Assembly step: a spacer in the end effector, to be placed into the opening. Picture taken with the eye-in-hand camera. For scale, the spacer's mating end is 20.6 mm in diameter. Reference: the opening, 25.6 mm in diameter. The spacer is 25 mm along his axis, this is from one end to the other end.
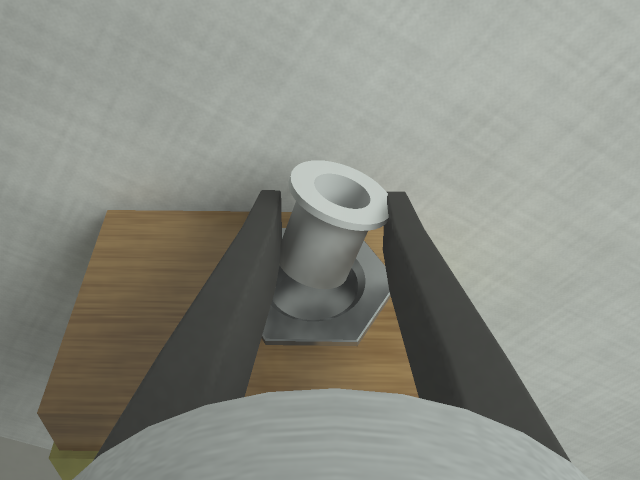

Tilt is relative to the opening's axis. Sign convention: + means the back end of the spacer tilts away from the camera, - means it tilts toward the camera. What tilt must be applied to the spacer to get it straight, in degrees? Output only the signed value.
-9.8
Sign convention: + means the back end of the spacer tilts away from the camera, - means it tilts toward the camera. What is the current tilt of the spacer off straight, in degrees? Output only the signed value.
+9.8
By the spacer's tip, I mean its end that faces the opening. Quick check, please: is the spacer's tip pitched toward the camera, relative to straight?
Yes
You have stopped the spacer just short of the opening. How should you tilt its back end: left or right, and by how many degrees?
Left, 18.7°
